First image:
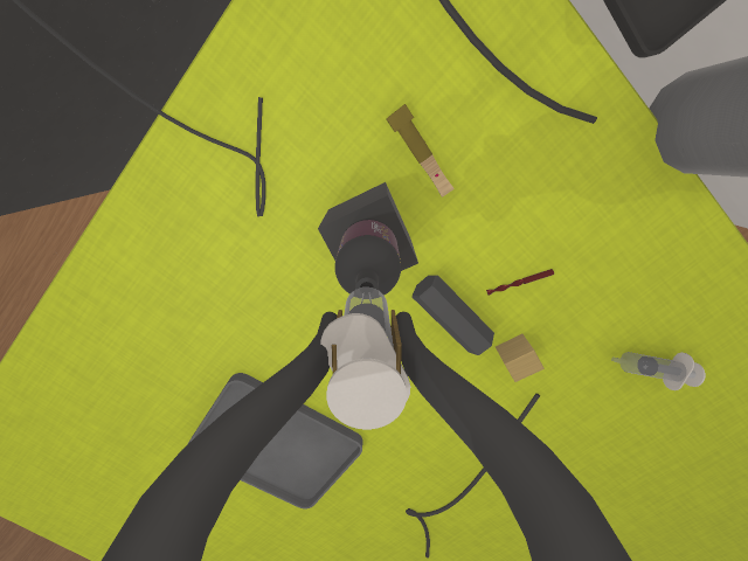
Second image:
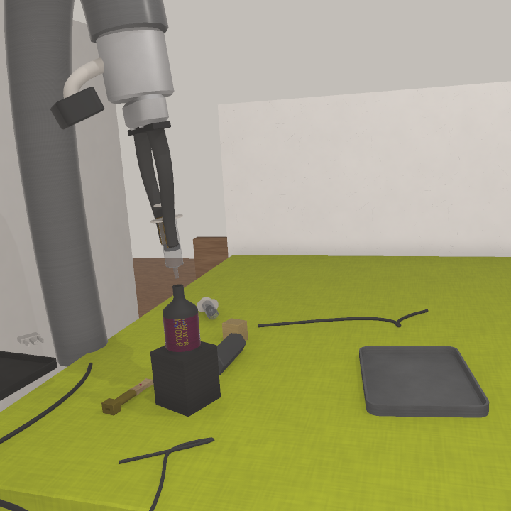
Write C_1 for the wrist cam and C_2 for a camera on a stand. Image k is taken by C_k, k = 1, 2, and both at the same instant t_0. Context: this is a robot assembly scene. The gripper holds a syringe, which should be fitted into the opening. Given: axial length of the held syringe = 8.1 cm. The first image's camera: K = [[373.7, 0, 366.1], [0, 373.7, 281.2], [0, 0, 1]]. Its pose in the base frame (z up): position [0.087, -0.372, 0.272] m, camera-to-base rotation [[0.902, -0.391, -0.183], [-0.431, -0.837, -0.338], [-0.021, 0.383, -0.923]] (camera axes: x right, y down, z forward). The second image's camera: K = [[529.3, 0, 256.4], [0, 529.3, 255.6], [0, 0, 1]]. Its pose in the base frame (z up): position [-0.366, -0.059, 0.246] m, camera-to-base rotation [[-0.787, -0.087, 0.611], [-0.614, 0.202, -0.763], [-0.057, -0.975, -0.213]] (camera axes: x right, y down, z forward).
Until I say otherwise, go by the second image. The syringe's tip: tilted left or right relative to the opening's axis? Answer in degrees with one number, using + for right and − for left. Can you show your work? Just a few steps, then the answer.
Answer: Tip at [177, 278]
30 mm back along its center line: [172, 251]
If it were straight, that would be at [174, 251]
The difference has a component of 2.0 px left
At about 0.94 px/mm, that's 2.0 / 0.94 = 2.1 mm
Its tail end leans asin(2.1 / 30) = 4° that way, so its tip points right
Final answer: 4
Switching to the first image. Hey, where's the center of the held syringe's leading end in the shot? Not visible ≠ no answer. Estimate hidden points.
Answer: [366, 295]
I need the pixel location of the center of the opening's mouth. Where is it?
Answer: [366, 288]
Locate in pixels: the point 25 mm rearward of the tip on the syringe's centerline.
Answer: [366, 315]
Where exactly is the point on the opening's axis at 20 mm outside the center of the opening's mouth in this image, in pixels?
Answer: [365, 305]
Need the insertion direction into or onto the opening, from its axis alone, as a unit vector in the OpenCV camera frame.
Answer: [0.02, -0.38, 0.92]
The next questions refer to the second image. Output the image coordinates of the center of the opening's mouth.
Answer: [177, 285]
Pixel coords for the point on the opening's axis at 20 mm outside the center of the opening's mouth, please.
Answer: [176, 267]
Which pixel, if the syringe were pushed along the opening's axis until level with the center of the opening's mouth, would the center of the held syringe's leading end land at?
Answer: [177, 285]
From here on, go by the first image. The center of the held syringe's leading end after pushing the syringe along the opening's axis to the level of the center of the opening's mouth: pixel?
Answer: [366, 288]
